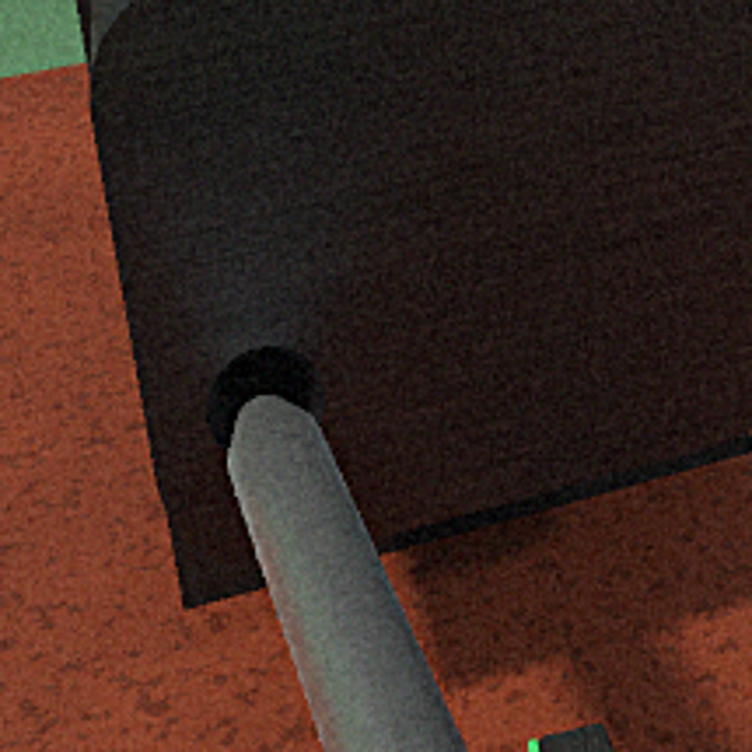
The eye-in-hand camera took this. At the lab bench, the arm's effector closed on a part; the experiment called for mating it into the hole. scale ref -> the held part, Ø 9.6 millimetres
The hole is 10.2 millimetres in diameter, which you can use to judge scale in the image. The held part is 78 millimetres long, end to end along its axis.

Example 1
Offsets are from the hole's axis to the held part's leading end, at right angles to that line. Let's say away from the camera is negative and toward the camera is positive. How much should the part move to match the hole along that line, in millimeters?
+1.6 mm
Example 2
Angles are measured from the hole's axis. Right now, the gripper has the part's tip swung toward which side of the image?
Left
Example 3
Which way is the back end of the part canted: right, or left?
It's canted right.
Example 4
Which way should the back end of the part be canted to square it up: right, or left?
It should be canted left.
